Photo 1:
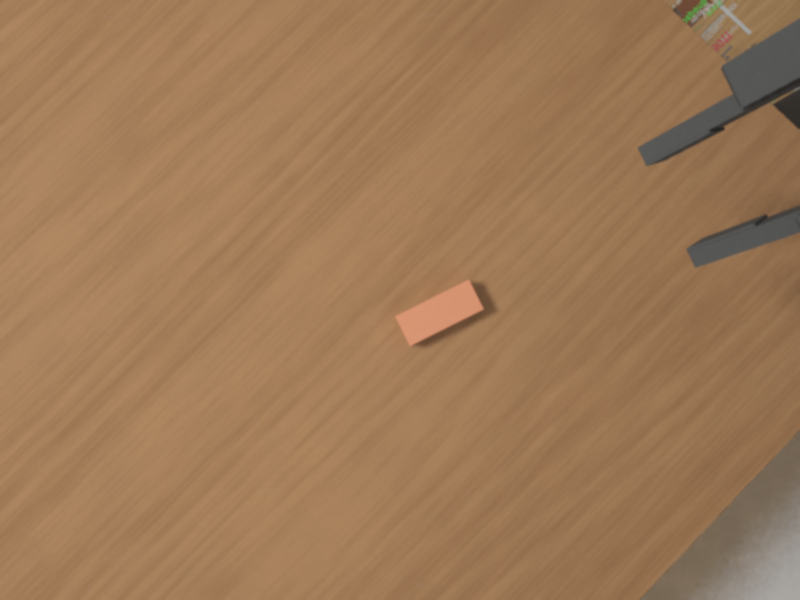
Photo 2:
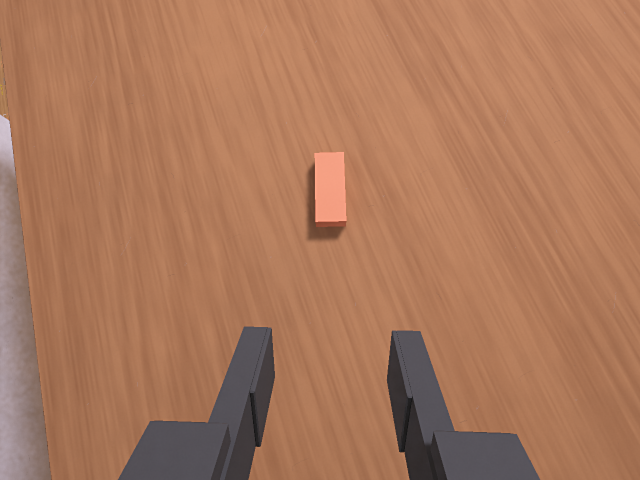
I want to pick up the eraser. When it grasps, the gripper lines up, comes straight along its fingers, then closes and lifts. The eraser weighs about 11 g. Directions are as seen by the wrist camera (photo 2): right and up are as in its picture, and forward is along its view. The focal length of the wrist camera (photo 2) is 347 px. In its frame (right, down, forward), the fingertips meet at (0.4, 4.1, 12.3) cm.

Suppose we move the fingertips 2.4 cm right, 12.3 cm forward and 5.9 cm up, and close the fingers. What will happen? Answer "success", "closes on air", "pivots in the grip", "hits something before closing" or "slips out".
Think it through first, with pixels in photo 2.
Open fingertips: (329, 214) and (387, 214)
Their height above the table: 1.2 cm
Way in: a finger hits the eraser at (316, 221).
Answer: hits something before closing

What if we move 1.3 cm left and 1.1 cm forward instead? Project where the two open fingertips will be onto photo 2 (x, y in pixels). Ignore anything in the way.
(243, 342) and (348, 345)

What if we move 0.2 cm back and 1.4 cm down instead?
(272, 392) and (390, 396)
